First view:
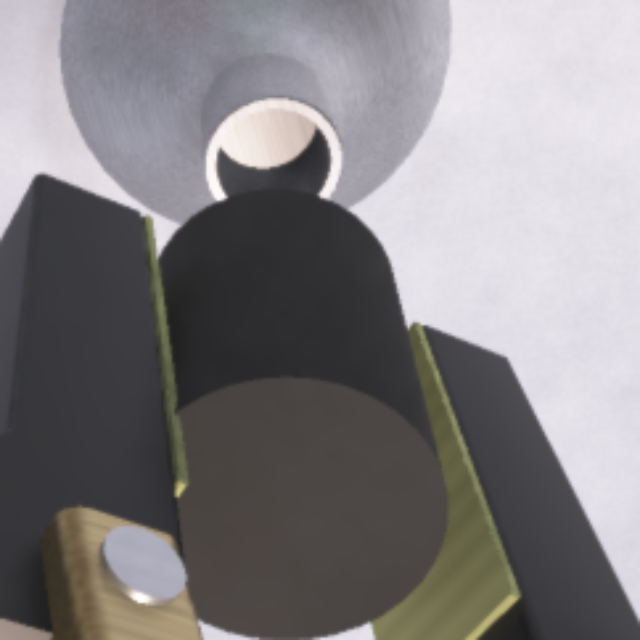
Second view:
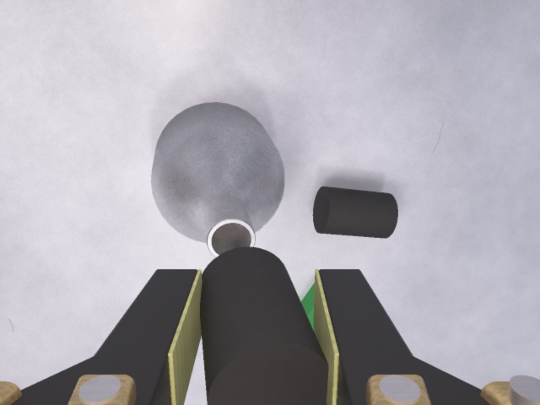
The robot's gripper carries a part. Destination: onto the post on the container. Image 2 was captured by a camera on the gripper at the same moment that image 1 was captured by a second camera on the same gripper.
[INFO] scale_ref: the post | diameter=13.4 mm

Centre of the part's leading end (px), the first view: (270, 302)
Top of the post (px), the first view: (273, 164)
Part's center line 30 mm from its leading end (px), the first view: (283, 512)
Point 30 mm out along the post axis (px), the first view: (296, 291)
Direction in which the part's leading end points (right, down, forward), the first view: [0.13, -0.49, 0.86]
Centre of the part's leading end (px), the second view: (244, 286)
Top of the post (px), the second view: (231, 240)
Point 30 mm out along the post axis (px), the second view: (245, 310)
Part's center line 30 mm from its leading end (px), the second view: (271, 393)
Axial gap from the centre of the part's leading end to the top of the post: 26.0 mm
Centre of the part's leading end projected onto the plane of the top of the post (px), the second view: (232, 230)
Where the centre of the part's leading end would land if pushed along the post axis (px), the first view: (254, 191)
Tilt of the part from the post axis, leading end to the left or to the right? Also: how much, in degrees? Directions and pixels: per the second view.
Left, 1°
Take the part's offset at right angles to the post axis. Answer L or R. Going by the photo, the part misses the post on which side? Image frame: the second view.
R
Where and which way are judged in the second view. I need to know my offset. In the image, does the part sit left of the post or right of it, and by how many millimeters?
Right of it, 0.7 mm
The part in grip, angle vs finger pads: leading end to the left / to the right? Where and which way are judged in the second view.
Left
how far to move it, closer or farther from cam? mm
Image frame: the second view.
farther, 3.1 mm
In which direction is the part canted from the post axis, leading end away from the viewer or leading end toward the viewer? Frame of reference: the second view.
Away
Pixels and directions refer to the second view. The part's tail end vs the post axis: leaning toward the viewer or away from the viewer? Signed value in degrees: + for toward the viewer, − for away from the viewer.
2
